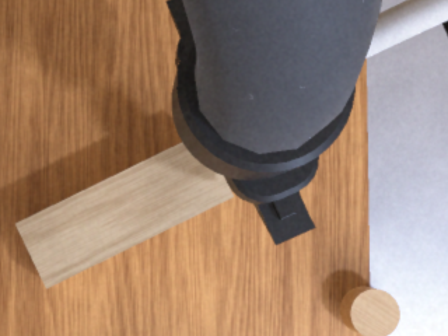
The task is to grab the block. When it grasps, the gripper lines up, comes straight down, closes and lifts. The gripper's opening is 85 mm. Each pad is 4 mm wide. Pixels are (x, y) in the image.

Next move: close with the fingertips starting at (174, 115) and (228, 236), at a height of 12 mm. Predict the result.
It's held firmly, and lifts cleanly.
